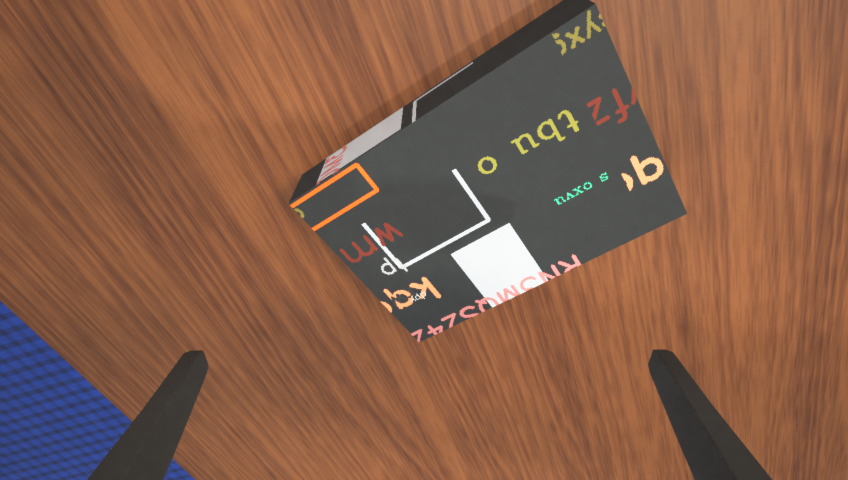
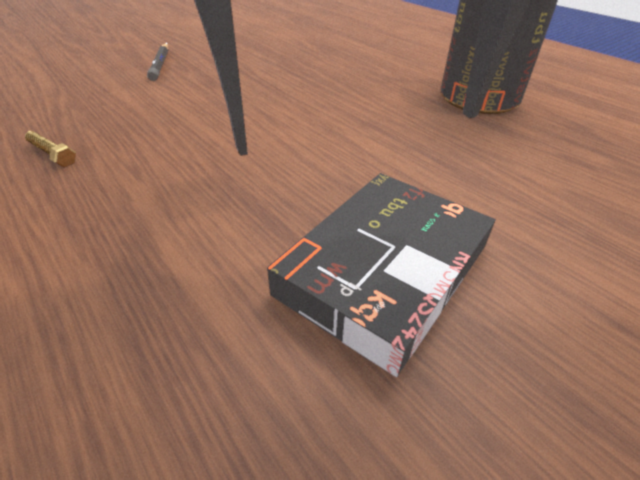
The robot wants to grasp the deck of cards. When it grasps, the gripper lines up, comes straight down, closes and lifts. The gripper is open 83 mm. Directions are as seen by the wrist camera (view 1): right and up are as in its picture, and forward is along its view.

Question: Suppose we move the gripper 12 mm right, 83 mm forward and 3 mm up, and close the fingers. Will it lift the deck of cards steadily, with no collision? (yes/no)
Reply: no
